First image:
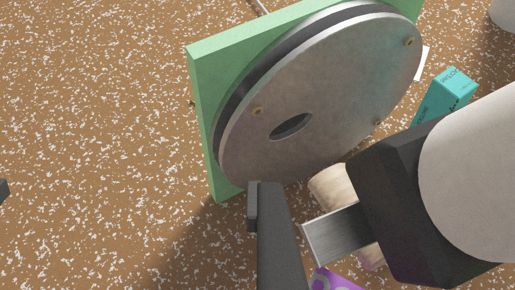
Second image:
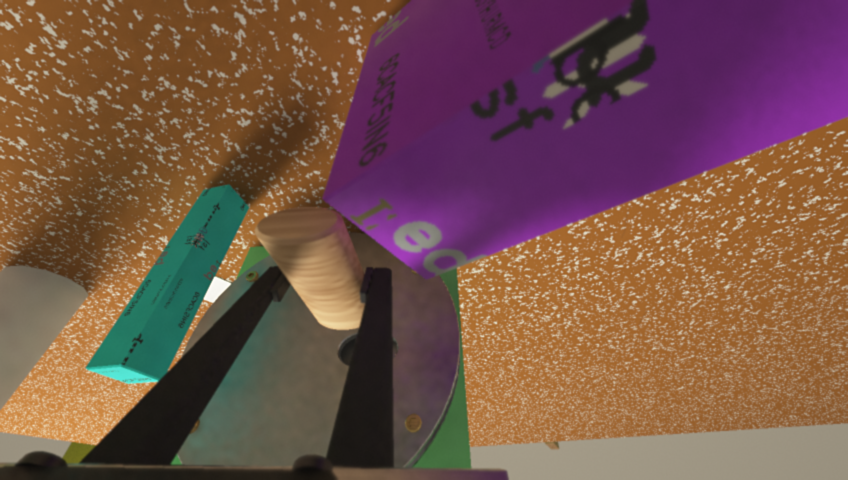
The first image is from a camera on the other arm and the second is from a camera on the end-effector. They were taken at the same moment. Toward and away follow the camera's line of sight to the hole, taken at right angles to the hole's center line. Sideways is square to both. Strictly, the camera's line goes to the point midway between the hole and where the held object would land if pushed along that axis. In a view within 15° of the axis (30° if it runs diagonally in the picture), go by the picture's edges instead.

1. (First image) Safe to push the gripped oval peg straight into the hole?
Yes. It's lined up and straight, so guide it straight in.
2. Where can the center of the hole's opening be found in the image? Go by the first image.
(291, 127)
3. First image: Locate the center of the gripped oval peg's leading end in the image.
(325, 173)
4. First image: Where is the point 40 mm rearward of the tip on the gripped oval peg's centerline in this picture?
(374, 238)
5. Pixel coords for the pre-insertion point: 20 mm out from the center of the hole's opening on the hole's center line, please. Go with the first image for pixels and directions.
(311, 154)
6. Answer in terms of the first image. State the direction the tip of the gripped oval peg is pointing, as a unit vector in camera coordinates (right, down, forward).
[-0.49, -0.73, 0.47]
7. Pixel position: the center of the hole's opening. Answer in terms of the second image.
(367, 349)
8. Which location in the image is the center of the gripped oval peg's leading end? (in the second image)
(348, 314)
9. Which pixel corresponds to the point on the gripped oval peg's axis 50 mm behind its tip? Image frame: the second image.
(298, 225)
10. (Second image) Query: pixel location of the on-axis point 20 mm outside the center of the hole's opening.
(357, 330)
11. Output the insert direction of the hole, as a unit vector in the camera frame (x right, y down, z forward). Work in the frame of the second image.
[0.09, 0.64, 0.76]
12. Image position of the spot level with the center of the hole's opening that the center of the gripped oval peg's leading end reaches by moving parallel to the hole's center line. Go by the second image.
(366, 347)
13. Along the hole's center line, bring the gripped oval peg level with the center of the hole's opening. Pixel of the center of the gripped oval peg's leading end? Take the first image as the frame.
(291, 127)
